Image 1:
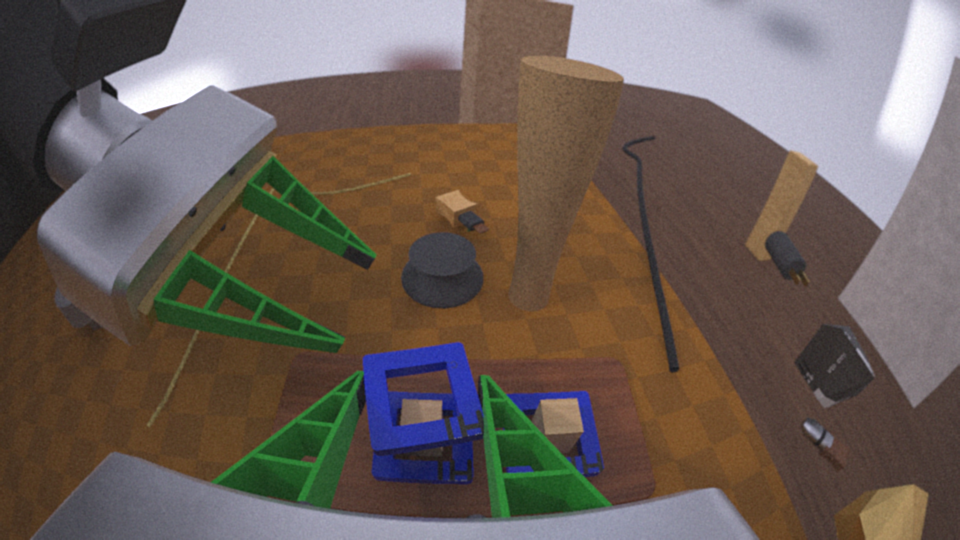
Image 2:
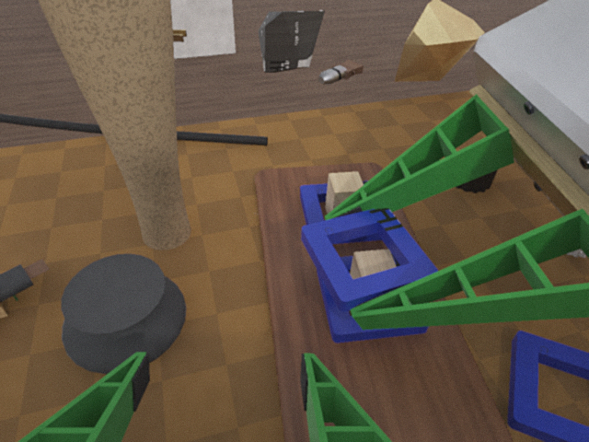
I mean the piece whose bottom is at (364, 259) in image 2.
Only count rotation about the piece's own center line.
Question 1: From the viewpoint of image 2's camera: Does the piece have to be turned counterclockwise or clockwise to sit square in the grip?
Clockwise
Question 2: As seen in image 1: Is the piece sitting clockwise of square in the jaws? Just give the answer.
No
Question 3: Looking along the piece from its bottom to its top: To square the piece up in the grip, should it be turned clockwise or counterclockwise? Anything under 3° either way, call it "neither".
Counterclockwise
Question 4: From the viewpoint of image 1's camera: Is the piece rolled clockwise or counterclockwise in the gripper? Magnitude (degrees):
Counterclockwise, 13°
